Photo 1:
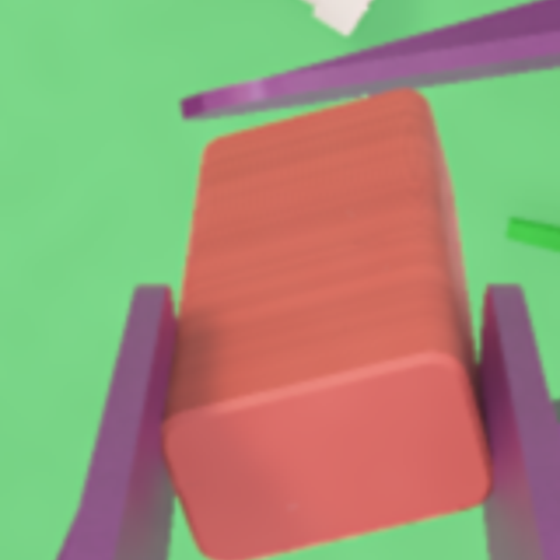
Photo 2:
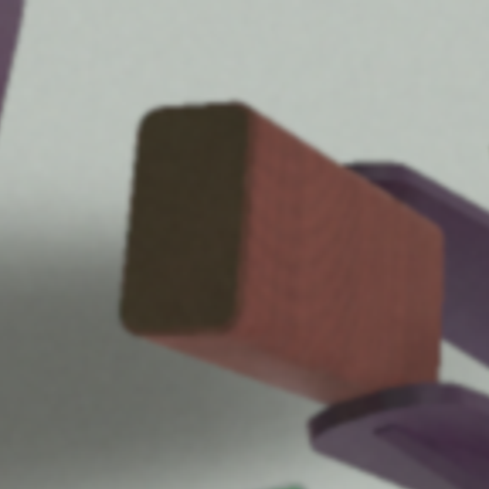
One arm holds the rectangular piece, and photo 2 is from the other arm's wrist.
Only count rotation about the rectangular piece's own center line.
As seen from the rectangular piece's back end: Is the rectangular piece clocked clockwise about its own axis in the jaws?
No
